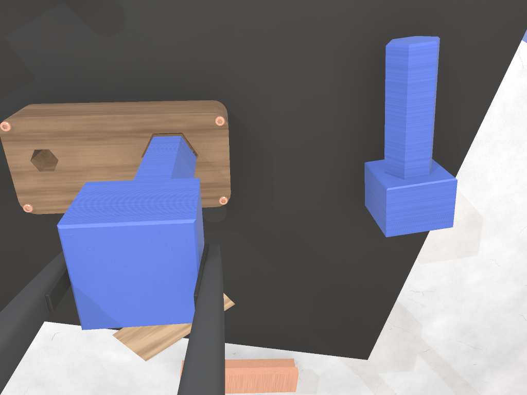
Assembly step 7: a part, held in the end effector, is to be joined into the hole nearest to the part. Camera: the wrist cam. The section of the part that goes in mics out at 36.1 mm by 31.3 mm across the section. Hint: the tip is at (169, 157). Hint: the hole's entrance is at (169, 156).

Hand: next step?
It's lined up and straight, so guide it straight in.
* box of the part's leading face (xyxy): [145, 137, 193, 177]
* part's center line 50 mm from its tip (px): (160, 189)
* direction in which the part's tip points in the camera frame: [-0.09, -0.43, 0.90]
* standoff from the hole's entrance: 2.3 mm
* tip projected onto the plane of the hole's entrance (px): (170, 156)
